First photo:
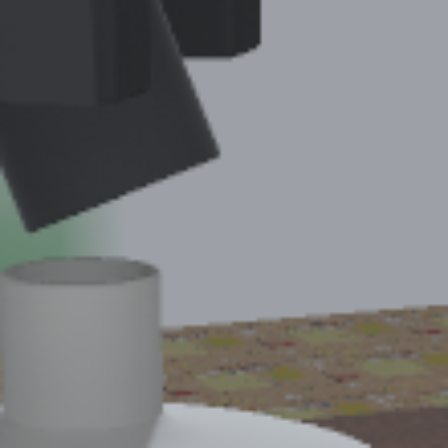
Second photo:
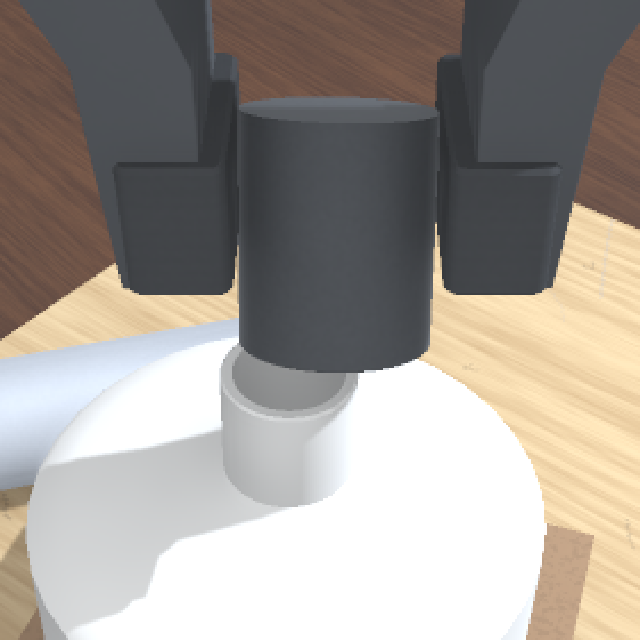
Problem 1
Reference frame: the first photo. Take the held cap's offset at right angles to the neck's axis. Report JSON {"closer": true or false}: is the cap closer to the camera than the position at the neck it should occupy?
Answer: {"closer": false}
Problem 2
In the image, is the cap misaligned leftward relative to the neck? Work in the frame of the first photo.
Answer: No
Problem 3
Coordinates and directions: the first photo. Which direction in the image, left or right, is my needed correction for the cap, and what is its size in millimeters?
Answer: Left, 5 mm
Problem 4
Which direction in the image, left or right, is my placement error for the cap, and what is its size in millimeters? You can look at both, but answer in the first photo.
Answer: Right, 5 mm
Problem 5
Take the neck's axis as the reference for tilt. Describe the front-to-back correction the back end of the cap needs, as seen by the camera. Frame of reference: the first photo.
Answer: Leaning toward the camera
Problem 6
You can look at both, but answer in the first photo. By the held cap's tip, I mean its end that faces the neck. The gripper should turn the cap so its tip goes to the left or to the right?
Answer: So the tip goes to the left.
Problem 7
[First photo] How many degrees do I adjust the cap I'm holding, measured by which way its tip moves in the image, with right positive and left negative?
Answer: -21°
